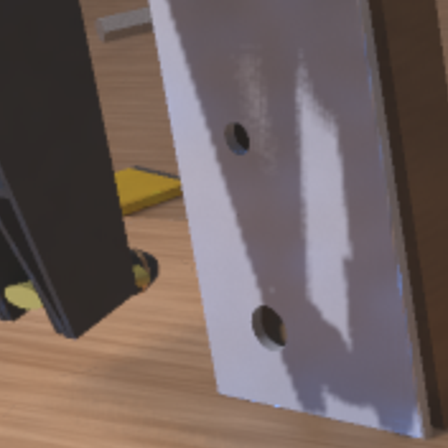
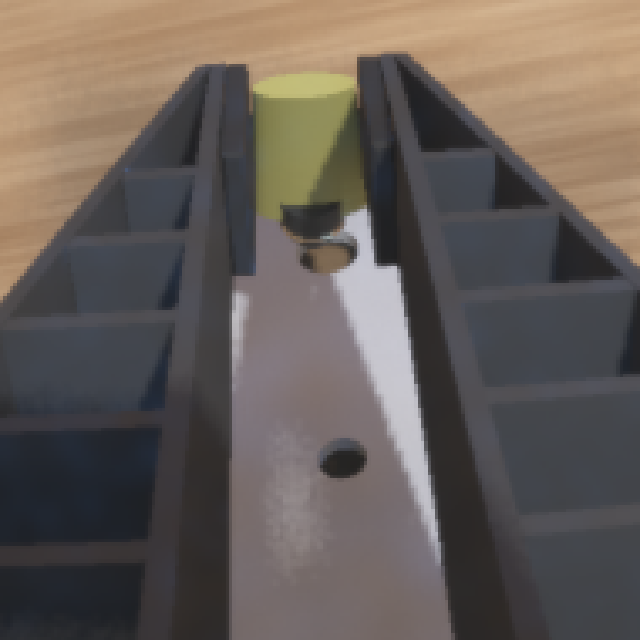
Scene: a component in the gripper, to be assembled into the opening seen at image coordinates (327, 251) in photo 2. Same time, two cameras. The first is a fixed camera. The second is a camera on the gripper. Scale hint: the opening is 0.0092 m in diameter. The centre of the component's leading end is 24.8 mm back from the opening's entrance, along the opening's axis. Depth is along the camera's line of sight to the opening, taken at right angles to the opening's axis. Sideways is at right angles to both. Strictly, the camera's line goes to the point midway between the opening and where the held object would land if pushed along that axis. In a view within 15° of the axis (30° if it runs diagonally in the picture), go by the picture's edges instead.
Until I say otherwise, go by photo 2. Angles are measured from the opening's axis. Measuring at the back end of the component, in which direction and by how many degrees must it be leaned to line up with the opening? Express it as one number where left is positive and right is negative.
+3°
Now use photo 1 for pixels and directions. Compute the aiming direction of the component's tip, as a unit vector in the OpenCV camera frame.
[0.67, -0.14, 0.73]
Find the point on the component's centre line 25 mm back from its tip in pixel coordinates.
[29, 296]
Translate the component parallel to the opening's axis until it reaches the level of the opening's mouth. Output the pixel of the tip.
[251, 221]
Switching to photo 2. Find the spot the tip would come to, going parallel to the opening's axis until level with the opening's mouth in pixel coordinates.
[334, 363]
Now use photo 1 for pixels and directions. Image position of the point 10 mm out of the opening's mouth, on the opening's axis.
[230, 348]
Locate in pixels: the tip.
[151, 266]
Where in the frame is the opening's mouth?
[269, 328]
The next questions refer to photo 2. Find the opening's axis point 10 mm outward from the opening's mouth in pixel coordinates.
[320, 201]
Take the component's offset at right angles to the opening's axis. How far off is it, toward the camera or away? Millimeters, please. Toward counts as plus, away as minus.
+21 mm
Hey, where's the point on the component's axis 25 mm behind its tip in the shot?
[304, 93]
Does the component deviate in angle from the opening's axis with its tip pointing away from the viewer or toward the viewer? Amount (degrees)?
Away, 8°
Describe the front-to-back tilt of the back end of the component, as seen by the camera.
Leaning toward the camera
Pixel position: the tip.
[313, 233]
